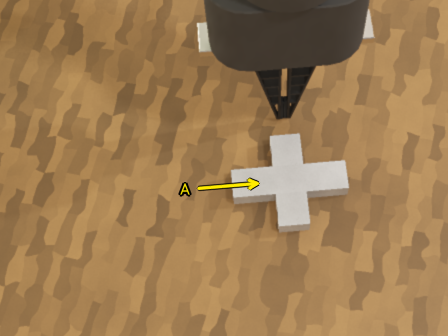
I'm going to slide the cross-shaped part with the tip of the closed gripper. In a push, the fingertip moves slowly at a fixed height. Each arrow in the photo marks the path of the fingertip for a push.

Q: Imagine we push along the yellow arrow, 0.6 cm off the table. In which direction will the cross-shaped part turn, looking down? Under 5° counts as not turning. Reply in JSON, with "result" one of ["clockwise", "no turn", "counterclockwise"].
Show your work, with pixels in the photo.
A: The push goes from (198, 188) to (257, 183).
In the photo, it goes mostly right.
The center of mass is at (289, 182).
The push's line passes through the center of mass.
Pushing right, through the center of mass, slides it with almost no turn.
Answer: {"result": "no turn"}
